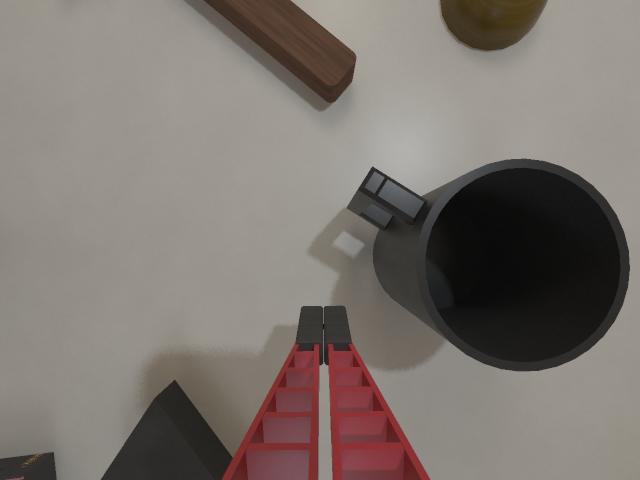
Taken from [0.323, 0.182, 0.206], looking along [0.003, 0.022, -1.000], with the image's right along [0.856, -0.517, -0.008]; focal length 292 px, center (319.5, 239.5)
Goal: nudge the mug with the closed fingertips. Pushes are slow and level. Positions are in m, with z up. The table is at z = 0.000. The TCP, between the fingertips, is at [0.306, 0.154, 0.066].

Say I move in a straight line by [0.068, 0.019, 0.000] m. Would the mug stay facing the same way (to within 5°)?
No.

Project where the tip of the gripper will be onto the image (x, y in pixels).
[423, 208]
